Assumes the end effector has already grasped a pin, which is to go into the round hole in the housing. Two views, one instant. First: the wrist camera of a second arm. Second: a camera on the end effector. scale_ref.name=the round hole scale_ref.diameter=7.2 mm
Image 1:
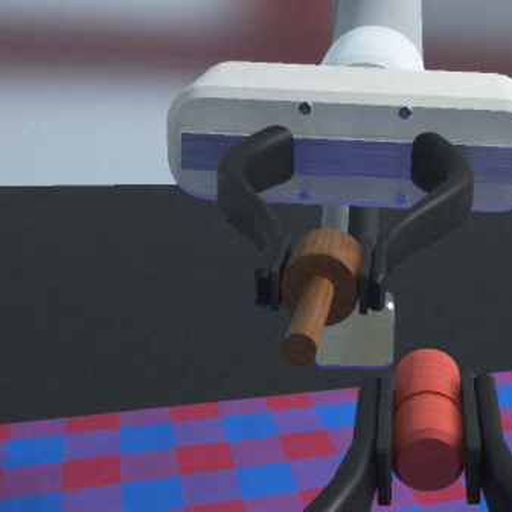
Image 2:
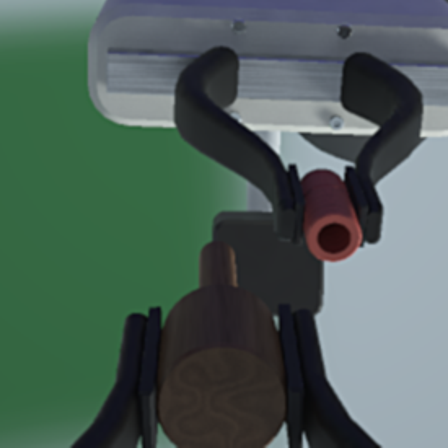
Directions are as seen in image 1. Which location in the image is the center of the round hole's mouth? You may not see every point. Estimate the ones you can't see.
(427, 376)

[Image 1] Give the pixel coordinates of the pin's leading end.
(299, 349)

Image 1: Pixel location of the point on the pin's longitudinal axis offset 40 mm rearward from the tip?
(323, 276)

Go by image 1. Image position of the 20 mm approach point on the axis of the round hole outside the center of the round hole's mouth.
(426, 320)

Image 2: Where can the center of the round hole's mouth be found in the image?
(334, 238)

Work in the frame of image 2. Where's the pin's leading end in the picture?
(216, 257)

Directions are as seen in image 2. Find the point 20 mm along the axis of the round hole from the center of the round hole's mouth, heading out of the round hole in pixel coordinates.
(348, 289)

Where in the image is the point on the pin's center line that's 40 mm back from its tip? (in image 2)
(220, 367)

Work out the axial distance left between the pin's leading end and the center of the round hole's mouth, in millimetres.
12 mm

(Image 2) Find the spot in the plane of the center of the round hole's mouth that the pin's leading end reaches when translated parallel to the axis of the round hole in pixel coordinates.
(216, 227)

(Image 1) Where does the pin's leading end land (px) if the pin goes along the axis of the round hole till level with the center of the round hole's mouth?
(289, 385)

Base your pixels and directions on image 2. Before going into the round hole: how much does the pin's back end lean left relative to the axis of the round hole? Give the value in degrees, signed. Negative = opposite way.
-1

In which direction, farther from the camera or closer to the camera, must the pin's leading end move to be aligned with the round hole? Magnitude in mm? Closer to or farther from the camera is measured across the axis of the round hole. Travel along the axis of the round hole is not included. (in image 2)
farther, 6 mm

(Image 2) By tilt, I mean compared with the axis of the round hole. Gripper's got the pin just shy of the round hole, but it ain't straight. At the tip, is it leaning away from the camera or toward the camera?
Away

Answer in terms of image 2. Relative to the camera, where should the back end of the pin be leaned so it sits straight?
Away from the camera
